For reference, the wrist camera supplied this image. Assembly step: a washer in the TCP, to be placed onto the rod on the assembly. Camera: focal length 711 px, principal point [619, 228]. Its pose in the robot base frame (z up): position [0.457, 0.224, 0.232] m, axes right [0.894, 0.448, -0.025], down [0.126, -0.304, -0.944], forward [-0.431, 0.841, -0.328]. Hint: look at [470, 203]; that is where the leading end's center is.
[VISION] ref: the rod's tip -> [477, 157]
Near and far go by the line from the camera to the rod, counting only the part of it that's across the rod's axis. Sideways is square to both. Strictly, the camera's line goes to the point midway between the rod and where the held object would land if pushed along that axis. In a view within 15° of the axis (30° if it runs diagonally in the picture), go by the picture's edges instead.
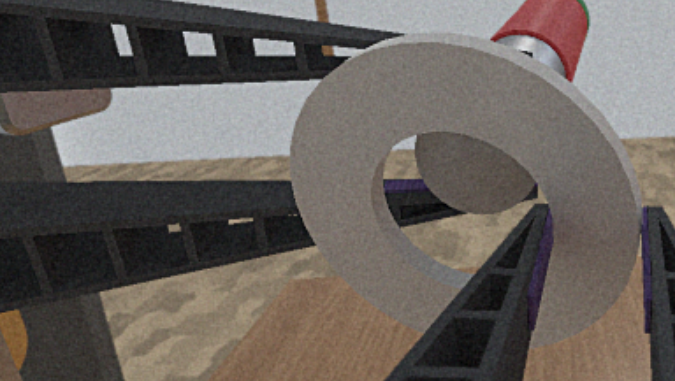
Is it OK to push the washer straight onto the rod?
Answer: No. Tilt the washer's back end 3 degrees to the right and 12 degrees nearer to the camera, pivoting on its leading end. Shift the washer 5 mm nearer to the camera. Then guide it straight on.
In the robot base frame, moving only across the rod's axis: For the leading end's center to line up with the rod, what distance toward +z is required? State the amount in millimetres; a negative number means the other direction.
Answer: +6
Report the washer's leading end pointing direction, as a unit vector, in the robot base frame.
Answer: [-0.27, 0.93, 0.25]
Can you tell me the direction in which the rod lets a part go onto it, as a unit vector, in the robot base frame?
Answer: [-0.43, 0.90, 0.11]
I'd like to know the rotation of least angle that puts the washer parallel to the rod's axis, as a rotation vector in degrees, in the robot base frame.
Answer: [-7, -5, 9]
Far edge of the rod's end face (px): [451, 206]
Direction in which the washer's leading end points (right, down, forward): [0.17, -0.55, 0.82]
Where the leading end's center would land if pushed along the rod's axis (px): [478, 188]
